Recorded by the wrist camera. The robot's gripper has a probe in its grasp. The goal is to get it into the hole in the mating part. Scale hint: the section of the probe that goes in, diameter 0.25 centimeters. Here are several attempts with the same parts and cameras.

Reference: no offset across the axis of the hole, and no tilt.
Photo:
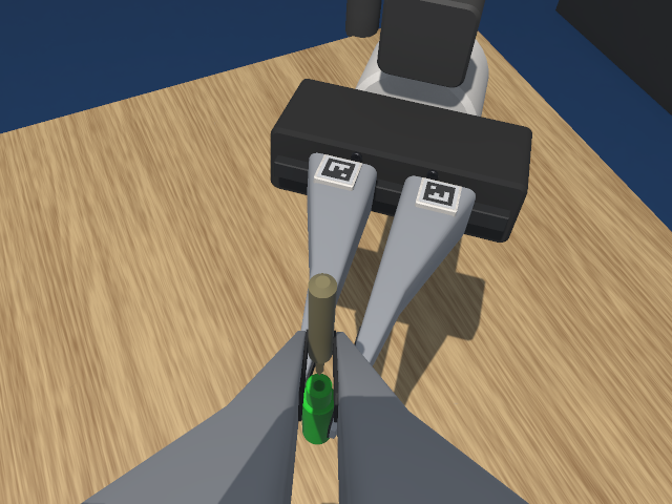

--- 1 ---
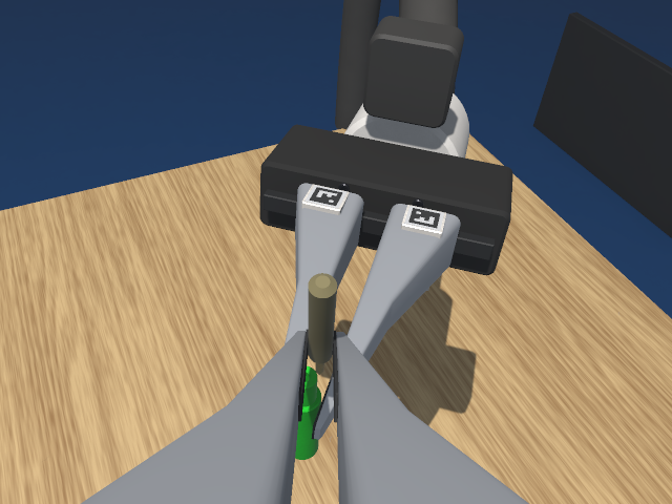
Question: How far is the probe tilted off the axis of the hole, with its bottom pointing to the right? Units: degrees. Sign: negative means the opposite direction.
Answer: +1

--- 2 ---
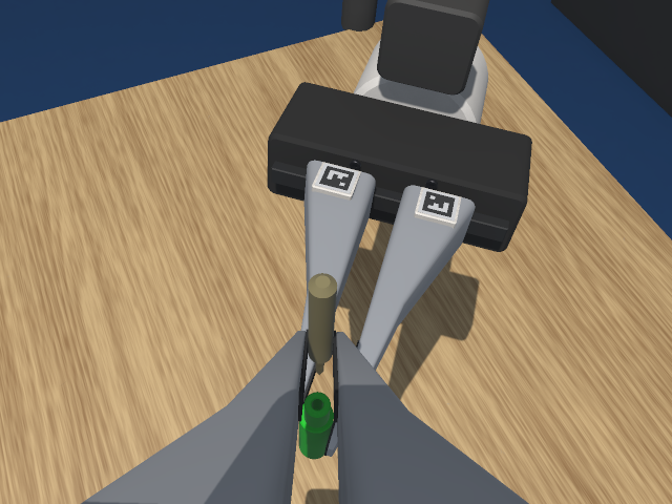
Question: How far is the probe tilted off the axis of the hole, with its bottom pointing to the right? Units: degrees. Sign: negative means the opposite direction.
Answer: +1
